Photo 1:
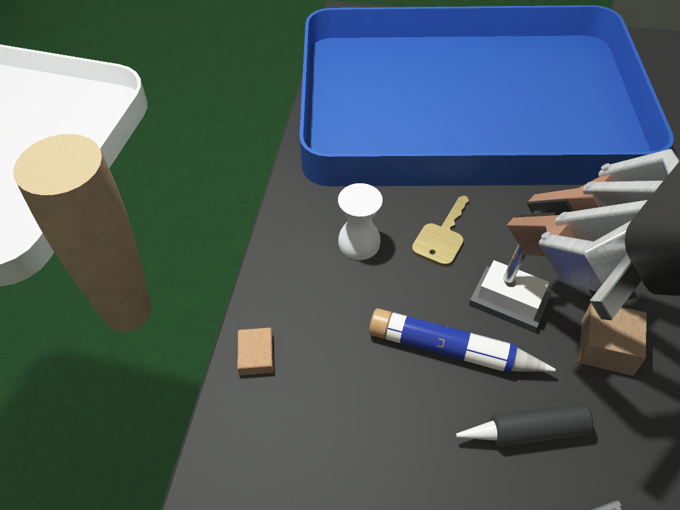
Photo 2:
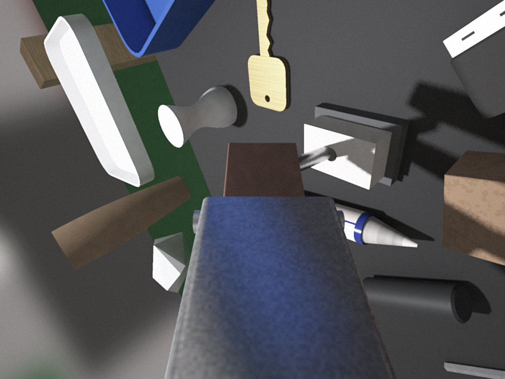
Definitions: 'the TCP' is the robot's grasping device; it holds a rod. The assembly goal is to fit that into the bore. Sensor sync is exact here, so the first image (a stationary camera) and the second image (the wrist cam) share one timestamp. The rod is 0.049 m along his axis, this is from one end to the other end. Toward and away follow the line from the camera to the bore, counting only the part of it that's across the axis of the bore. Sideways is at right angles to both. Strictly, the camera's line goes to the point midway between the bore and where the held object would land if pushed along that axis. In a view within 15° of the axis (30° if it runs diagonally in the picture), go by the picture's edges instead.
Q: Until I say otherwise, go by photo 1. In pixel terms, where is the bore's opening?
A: [510, 282]

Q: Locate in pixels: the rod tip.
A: [508, 278]

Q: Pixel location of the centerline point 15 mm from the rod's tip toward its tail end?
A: [516, 260]

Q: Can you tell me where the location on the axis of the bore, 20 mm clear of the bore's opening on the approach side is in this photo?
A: [517, 261]

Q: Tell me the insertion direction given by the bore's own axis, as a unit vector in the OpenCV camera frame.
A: [0.01, 0.61, 0.79]

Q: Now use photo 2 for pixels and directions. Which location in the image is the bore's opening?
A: [330, 154]

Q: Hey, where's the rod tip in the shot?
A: [323, 153]

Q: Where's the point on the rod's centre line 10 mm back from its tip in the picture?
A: [311, 158]

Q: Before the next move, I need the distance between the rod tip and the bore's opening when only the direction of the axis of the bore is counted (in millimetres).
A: 2 mm

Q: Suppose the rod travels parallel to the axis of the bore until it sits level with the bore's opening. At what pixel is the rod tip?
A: [326, 152]

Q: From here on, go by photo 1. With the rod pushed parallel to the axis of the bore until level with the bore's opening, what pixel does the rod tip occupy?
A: [507, 280]

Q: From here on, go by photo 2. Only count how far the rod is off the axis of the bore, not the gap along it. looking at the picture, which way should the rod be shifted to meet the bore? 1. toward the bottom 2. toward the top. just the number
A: 1

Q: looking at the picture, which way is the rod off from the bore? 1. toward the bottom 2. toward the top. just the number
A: 2

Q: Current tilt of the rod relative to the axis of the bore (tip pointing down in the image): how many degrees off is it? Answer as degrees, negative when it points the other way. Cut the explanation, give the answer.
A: +6

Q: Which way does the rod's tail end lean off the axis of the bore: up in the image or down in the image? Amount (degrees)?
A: Up, 6°

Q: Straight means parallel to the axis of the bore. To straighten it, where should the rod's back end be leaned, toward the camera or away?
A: It should be leaned away from the camera.

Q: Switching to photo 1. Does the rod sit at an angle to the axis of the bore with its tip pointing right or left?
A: Left

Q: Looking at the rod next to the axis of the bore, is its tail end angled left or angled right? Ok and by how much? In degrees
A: Right, 6°
